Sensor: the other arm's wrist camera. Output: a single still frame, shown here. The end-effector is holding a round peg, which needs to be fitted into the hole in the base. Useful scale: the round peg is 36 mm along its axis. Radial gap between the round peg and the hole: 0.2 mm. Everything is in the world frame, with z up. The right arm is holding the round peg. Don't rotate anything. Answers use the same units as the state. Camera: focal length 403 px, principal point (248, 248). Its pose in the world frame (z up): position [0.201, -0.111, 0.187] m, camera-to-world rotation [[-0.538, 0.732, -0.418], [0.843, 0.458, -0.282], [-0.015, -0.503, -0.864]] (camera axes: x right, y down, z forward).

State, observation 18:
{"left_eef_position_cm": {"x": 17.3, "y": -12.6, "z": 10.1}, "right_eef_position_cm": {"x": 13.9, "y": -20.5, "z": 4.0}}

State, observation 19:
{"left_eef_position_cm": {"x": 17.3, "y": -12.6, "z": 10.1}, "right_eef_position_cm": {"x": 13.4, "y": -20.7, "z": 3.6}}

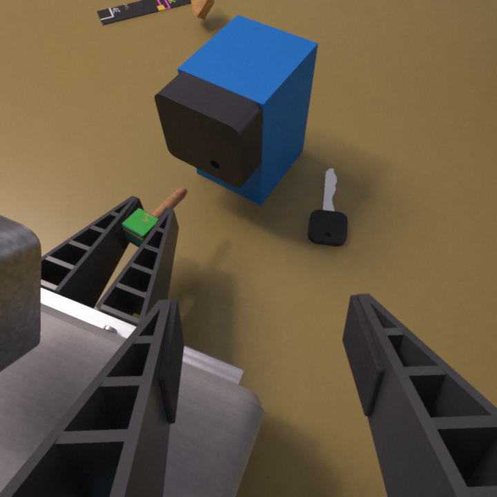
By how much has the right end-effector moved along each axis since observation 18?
{"x": -0.5, "y": -0.2, "z": -0.4}
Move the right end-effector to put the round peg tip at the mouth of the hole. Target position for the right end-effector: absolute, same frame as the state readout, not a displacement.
{"x": 11.9, "y": -19.9, "z": 4.5}
